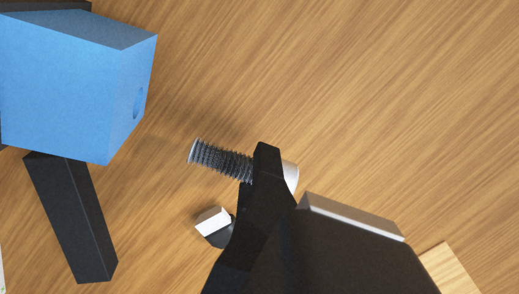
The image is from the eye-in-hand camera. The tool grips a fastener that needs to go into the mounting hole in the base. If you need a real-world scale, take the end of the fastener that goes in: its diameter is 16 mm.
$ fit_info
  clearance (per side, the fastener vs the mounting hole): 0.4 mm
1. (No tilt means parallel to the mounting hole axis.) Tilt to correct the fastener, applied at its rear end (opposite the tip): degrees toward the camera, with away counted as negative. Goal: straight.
-3°
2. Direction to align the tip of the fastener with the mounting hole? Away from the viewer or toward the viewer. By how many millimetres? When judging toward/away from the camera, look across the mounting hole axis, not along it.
Hard to tell from this view: probably between 3.0 mm toward and 7.0 mm away. A closer look or another angle would help.
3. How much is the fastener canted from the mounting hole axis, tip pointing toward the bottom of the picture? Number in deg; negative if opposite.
-6
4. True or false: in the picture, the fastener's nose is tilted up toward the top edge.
True
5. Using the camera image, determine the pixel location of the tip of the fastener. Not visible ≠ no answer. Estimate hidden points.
[191, 149]
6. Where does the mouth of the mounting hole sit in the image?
[138, 103]
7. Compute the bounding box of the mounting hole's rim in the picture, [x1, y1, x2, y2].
[132, 87, 143, 119]
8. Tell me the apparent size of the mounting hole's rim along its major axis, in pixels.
33
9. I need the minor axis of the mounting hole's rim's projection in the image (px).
7
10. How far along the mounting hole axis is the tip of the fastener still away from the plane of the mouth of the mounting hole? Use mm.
31.2 mm
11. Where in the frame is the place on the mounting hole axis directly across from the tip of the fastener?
[198, 119]
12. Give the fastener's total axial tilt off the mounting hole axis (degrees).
7
